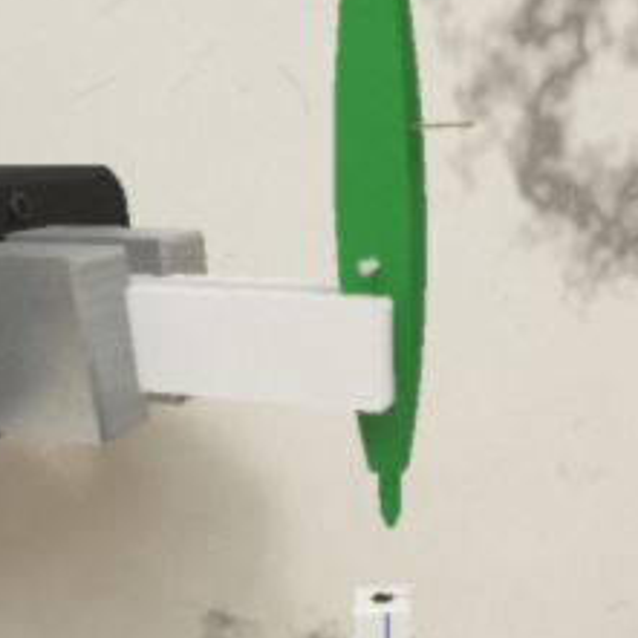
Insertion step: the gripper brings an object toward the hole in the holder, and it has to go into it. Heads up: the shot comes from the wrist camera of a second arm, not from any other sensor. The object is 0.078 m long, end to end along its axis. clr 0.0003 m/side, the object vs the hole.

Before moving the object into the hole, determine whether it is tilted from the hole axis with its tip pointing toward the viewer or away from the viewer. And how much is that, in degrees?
Away, 2°

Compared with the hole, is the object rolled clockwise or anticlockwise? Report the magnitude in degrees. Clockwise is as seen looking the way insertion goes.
Hard to tell from this view: somewhere between 49° clockwise and 12° anticlockwise. I'd look again from closer, or from another side.

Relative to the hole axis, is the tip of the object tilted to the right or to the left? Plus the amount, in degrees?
Right, 1°

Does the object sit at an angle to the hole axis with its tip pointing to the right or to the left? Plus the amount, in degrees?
Right, 1°

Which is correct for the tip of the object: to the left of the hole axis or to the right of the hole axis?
Right

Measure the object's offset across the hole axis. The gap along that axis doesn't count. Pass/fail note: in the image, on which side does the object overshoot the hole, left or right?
Right
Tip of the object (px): [390, 526]
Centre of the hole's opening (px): [382, 597]
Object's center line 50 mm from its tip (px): [380, 191]
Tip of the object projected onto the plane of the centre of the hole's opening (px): [391, 597]
